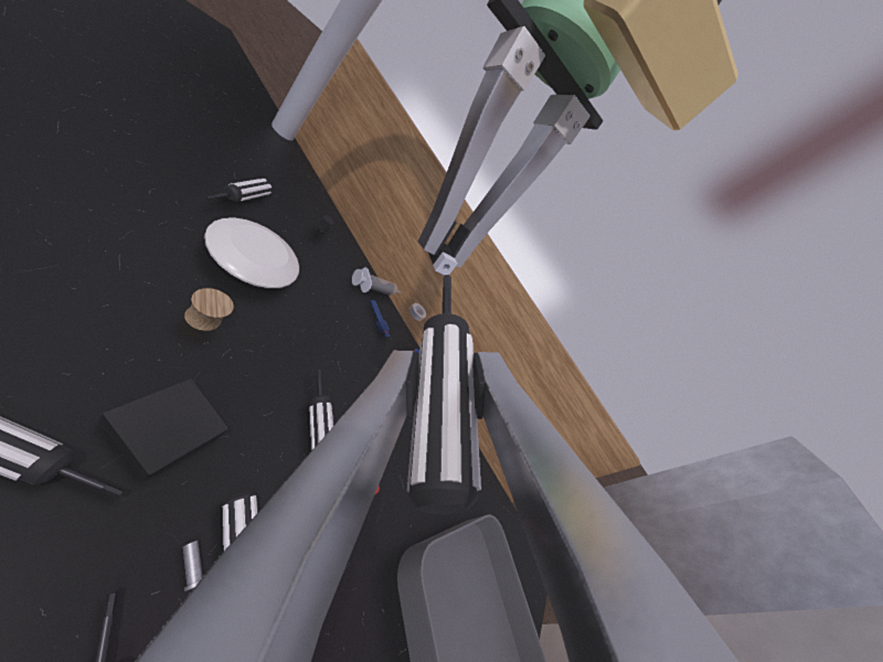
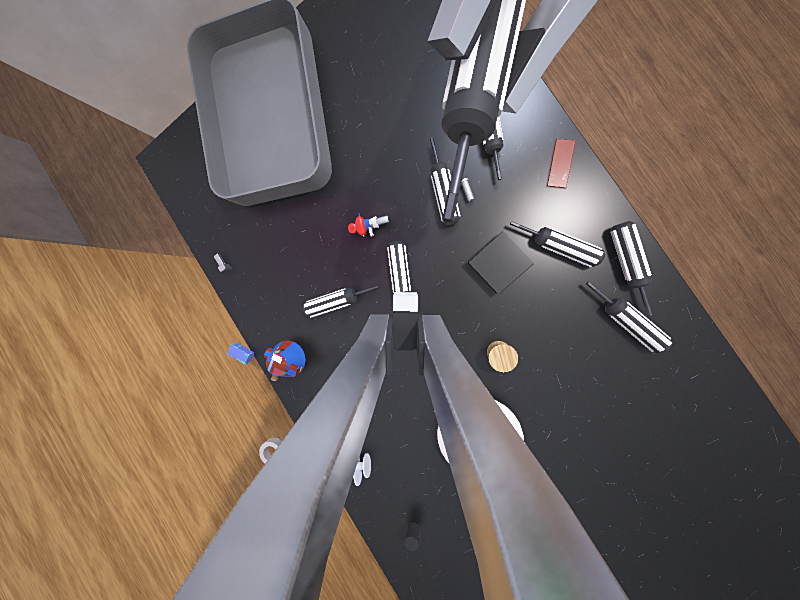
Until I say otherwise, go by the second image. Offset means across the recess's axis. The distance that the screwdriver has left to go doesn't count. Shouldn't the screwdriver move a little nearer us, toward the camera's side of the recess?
No
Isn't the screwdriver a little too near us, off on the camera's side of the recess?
Yes
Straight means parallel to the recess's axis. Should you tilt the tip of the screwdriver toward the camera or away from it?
away
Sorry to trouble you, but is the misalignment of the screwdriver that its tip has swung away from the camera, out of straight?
No
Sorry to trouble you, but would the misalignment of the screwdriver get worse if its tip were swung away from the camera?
No
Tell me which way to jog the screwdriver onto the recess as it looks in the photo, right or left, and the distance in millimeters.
Left, 16 millimeters
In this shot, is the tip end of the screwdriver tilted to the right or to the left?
It's tilted to the left.
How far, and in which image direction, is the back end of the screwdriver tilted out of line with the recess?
11° to the right
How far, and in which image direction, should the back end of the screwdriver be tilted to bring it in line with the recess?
11° to the left
